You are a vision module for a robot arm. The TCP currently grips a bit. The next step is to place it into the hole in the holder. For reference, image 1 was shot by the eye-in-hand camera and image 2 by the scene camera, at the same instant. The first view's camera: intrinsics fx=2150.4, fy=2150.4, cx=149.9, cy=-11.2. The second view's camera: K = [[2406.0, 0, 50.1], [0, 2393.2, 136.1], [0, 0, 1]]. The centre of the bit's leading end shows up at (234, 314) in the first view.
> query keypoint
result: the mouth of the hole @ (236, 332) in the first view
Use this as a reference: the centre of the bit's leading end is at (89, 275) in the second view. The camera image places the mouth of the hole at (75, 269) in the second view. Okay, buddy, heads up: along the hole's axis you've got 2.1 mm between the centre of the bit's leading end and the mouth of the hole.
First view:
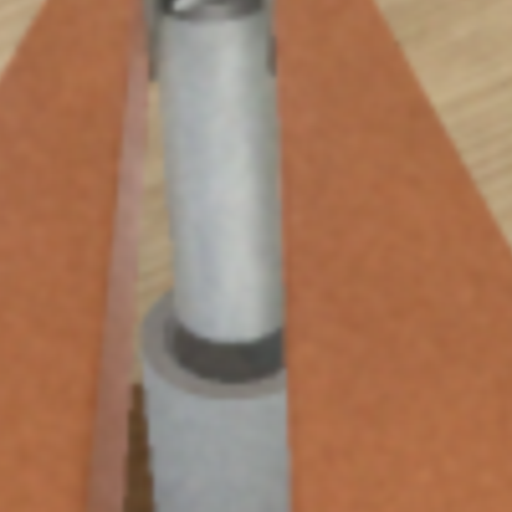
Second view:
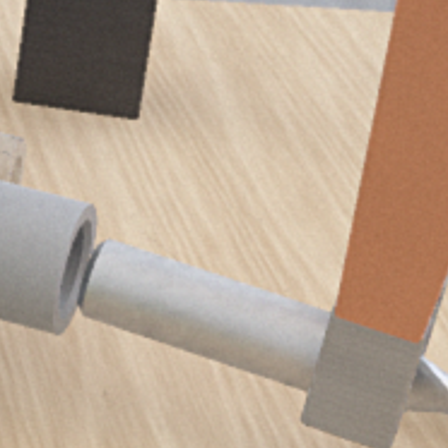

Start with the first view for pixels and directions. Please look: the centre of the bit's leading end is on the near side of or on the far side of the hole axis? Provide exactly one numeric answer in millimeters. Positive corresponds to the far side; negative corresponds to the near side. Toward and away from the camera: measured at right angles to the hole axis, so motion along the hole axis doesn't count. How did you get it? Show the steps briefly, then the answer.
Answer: The first view: leading end at (234, 314), hole at (236, 332)
The second view: leading end at (89, 275), hole at (75, 269)
Let g be the gap along the axis, d the offset away from the first view's camera, and s the offset to the right in the first view
s ≈ -0.1 mm
In the first view it looks 1.8 mm out along the axis: 0.74 g + 0.67 d = 1.8
In the second view it looks 0.3 mm across the axis (down is positive): 0.87 d + 0.49 s = 0.3
Solving: g = 2.1 mm, d = 0.4 mm
Answer: 0.4
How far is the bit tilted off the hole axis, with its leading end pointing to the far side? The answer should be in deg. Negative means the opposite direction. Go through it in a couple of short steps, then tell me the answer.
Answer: If it were straight, the bit would be seen about 48° from end-on
It's seen about 53° from end-on
Its rear end leans 53 - 48 = 5° to the far side, so its leading end points to the near side
Answer: -5
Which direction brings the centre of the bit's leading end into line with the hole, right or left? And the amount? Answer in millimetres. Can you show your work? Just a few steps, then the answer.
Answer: Leading end at (234, 314), hole at (236, 332)
Gap along the axis ≈ 2.1 mm
Pushed straight in, it lands at (235, 330)
Its miss has a component of 0.6 px left
Scale that way ≈ 9.87 px/mm
Offset = 0.6 / 9.87 = 0.1 mm
Answer: right, 0.1 mm
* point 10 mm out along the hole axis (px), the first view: (232, 256)
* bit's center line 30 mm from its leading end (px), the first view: (218, 58)
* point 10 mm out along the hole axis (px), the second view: (141, 286)
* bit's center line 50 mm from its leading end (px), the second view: (425, 387)
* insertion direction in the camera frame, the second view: [-0.94, -0.24, 0.23]
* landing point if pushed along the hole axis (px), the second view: (75, 271)
